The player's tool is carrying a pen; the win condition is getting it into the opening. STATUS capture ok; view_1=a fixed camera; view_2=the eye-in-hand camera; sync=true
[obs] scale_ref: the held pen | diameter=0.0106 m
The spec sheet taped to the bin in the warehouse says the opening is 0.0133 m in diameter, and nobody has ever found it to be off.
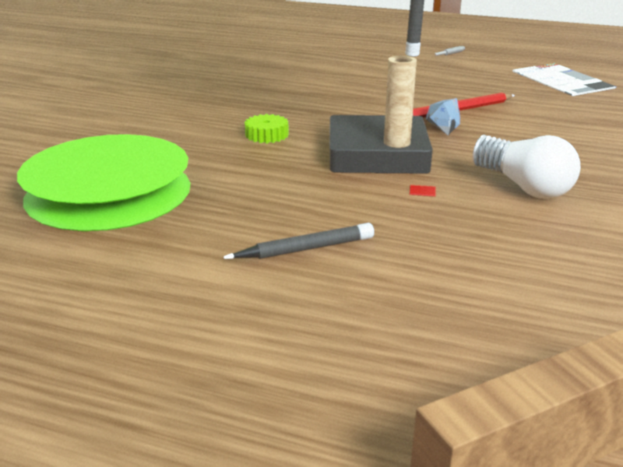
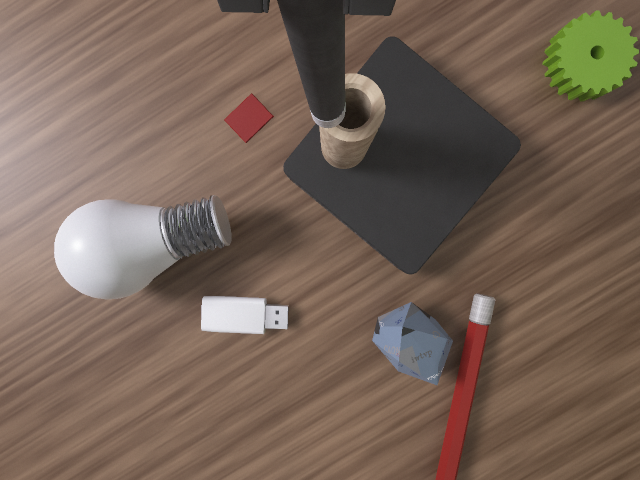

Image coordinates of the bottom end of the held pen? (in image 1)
[412, 55]
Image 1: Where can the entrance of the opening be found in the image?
[402, 59]
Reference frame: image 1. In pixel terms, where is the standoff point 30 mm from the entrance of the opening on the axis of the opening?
[405, 20]
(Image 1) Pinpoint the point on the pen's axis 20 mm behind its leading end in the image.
[414, 29]
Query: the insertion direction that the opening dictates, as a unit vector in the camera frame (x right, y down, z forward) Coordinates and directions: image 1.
[0.00, 0.87, 0.49]
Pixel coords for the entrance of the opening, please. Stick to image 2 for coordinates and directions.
[351, 107]
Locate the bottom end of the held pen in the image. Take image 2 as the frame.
[328, 111]
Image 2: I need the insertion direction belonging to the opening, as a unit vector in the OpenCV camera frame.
[0.02, -0.03, 1.00]
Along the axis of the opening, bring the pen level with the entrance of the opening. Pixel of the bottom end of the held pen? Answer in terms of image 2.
[328, 115]
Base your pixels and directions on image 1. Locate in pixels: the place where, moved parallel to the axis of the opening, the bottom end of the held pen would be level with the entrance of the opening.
[411, 61]
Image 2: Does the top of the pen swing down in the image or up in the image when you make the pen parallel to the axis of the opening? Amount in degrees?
0°
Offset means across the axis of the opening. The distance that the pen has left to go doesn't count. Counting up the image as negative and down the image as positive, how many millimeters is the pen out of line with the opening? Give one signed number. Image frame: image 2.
+3 mm
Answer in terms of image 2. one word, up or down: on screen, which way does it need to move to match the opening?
up
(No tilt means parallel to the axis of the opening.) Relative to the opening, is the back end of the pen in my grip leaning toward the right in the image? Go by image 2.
No
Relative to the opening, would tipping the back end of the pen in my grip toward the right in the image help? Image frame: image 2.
Yes
